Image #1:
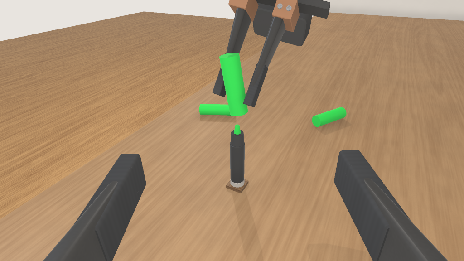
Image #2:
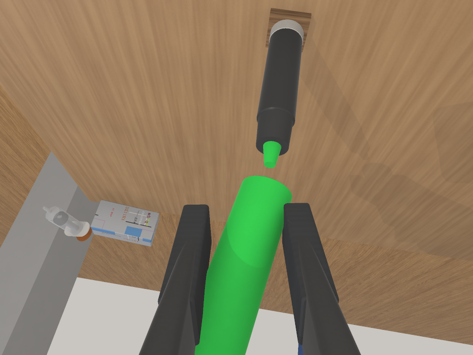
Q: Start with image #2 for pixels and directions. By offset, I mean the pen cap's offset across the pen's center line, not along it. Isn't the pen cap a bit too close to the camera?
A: Yes
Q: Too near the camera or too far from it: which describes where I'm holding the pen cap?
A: Too near the camera.
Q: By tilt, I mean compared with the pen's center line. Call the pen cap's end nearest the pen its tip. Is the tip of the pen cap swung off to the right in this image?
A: Yes.
